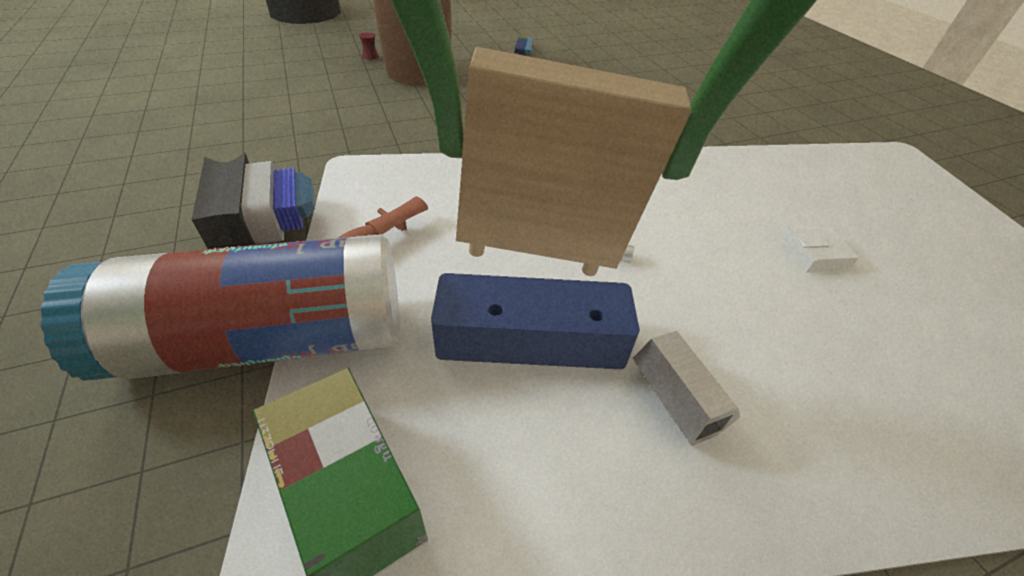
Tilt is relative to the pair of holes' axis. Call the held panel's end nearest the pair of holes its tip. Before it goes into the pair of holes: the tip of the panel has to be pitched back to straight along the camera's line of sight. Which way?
Toward the lens
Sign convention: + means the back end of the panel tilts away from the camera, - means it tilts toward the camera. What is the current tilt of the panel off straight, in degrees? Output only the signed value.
-3
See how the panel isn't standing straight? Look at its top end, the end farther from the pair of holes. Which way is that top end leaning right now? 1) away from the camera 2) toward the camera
2
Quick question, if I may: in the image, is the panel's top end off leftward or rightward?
It is off 6° rightward.
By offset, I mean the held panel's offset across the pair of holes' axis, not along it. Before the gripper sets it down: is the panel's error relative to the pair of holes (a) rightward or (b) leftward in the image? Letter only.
b
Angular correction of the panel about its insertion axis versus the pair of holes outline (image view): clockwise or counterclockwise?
counterclockwise
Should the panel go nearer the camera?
No
